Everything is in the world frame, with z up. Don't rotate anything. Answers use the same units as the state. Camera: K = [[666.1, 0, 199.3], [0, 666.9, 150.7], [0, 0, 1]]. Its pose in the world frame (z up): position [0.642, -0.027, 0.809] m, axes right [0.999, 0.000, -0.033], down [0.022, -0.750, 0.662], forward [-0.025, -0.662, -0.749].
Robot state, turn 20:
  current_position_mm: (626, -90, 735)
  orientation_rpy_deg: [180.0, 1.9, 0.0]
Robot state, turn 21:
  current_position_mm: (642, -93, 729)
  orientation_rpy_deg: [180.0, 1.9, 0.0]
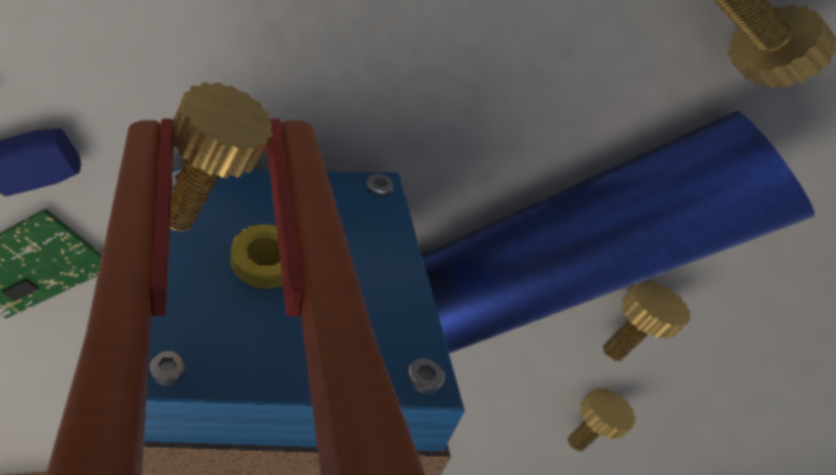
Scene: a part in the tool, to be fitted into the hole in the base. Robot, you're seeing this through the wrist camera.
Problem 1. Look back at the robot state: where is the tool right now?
(642, -93, 729)
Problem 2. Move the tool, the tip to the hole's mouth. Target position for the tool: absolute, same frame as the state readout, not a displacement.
(658, -110, 721)
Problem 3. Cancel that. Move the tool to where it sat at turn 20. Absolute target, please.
(626, -90, 735)
